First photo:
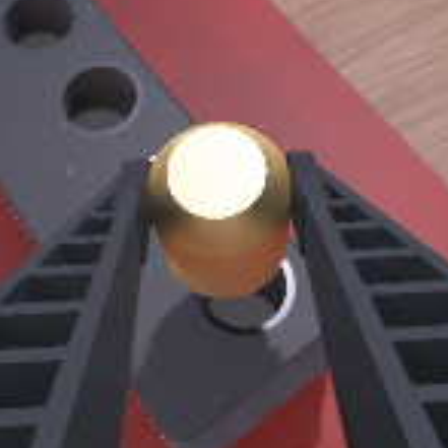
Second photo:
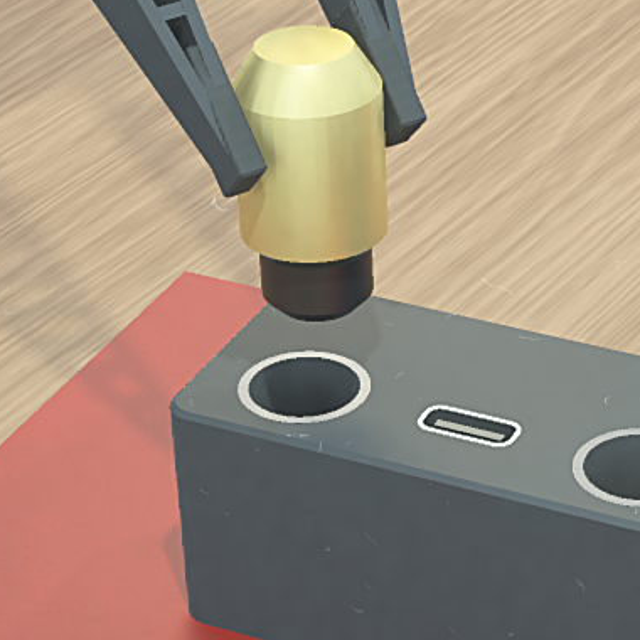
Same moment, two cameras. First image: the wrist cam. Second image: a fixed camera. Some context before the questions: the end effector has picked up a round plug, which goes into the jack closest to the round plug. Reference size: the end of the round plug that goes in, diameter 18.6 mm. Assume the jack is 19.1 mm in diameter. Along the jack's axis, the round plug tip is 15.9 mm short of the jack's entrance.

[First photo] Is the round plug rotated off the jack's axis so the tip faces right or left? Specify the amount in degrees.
0.8° right

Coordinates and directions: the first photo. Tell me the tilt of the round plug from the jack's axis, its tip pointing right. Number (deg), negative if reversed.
0.8

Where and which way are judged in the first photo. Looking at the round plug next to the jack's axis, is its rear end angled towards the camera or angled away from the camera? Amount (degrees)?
2.0° towards

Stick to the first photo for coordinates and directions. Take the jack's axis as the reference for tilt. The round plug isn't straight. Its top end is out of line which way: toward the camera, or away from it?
toward

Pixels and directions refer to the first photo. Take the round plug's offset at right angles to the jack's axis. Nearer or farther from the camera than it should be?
farther

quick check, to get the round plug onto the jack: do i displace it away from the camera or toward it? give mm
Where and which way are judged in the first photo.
toward the camera, 1 mm
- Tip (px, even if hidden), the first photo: (228,258)
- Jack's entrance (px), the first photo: (244,285)
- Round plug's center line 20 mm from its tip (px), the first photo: (224,226)
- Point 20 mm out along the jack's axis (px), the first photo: (243,255)
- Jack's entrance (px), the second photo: (304,386)
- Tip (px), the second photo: (318,302)
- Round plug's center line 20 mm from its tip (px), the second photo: (312,194)
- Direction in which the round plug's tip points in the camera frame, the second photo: [0.00, 0.85, 0.53]
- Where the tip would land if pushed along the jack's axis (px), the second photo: (323,383)
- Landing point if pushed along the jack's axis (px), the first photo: (230,282)
